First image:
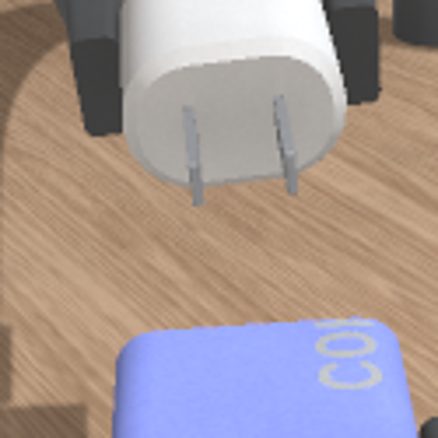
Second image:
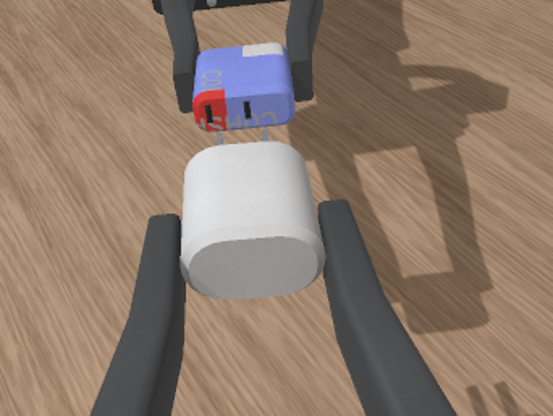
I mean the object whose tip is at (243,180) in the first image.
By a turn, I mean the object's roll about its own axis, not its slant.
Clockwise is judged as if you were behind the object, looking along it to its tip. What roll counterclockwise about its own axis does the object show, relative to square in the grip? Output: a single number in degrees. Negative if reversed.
0
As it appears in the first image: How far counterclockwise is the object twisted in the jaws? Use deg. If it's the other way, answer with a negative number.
0
